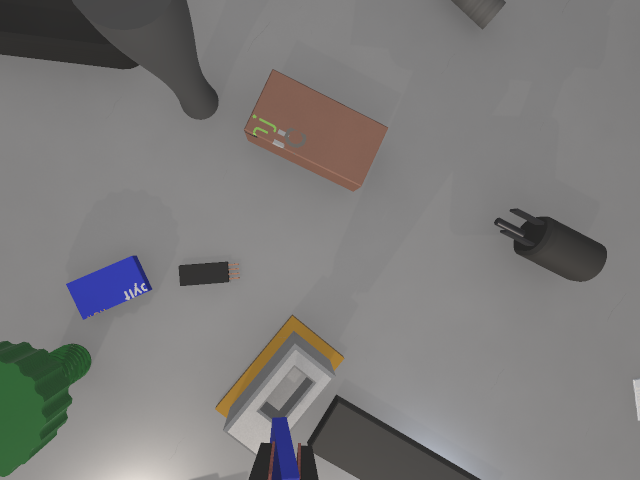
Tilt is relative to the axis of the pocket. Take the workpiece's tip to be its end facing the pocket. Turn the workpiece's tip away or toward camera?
away
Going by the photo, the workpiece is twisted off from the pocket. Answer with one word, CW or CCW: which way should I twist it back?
CW
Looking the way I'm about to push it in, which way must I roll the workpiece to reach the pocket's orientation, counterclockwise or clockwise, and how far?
Clockwise, 34.4°.
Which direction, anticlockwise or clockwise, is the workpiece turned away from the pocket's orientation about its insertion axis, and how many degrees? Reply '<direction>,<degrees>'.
anticlockwise,34.4
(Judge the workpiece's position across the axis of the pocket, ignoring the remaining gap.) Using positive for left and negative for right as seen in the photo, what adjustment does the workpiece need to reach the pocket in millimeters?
-4 mm
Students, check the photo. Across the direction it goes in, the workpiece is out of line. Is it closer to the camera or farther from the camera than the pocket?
Farther
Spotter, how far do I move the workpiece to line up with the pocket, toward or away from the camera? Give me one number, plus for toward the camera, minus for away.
+11 mm
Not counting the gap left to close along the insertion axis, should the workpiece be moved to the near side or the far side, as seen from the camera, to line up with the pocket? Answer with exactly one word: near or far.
near
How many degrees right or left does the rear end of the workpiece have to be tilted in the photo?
6.9° left.
